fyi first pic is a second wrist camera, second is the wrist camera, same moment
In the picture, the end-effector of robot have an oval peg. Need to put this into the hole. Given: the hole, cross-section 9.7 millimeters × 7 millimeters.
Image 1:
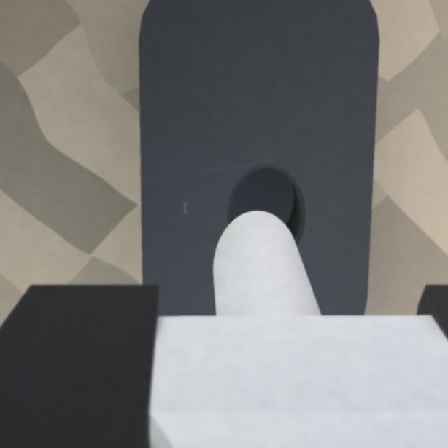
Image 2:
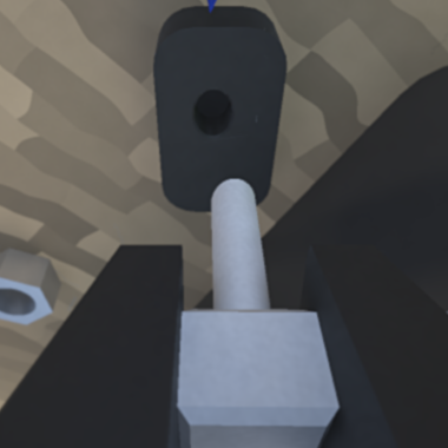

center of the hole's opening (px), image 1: (266, 216)
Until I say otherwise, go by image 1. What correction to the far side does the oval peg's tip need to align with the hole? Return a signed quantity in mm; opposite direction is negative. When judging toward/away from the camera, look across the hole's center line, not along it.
2.8
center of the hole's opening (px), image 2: (213, 114)
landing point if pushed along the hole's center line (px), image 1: (241, 194)
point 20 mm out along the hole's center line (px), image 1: (286, 289)
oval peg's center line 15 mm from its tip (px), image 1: (274, 357)
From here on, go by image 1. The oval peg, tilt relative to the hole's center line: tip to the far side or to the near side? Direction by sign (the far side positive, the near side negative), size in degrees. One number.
-1
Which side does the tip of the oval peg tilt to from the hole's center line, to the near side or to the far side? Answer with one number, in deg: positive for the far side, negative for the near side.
-1
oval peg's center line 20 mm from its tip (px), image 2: (242, 317)
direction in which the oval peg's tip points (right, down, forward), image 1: [-0.01, -0.24, 0.97]
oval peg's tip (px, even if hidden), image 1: (255, 266)
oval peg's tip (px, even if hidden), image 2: (232, 200)
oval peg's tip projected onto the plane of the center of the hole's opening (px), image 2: (226, 125)
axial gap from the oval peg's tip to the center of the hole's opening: 21.2 mm
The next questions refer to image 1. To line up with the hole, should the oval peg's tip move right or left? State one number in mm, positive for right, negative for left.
1.9
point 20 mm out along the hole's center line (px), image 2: (216, 183)
